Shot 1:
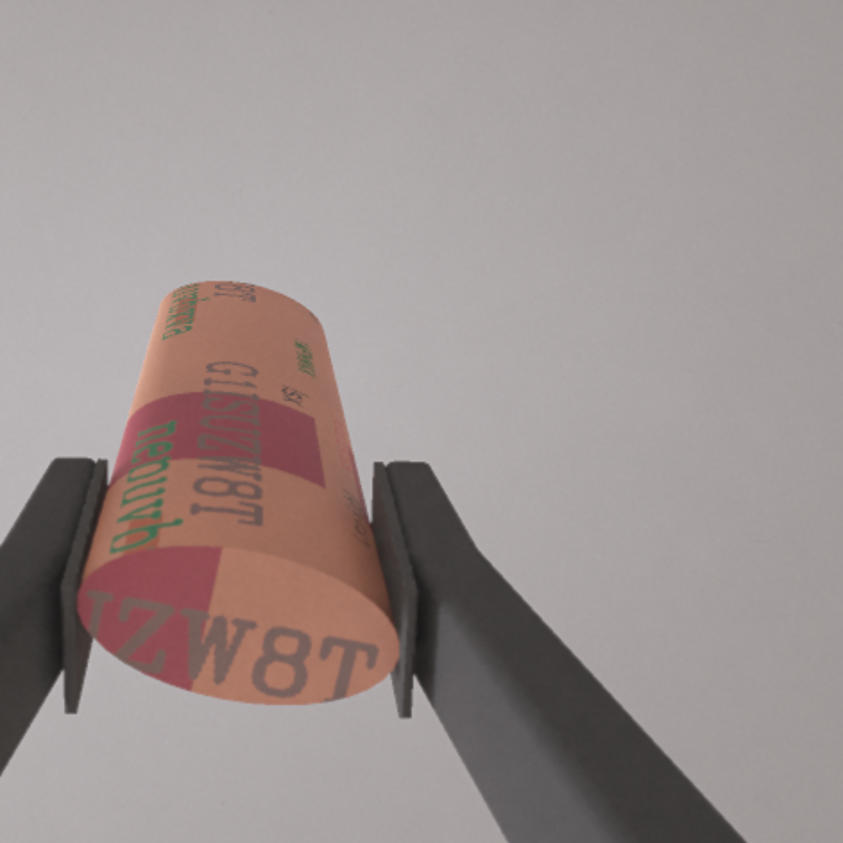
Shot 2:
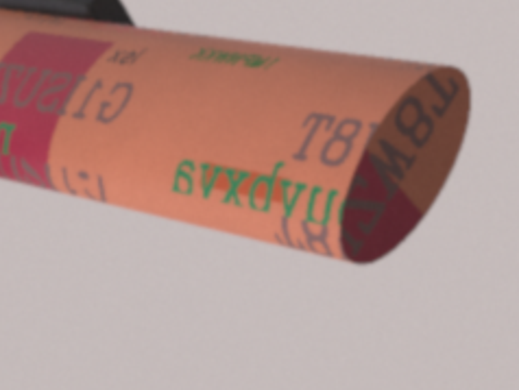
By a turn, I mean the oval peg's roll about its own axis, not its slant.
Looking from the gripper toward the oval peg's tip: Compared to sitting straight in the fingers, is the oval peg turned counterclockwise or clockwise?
clockwise

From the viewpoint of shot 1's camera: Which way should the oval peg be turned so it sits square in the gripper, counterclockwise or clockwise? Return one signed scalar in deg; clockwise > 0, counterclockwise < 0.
-11

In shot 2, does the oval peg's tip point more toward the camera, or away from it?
toward

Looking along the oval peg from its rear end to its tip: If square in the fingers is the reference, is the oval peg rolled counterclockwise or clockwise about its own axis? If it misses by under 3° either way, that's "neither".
clockwise
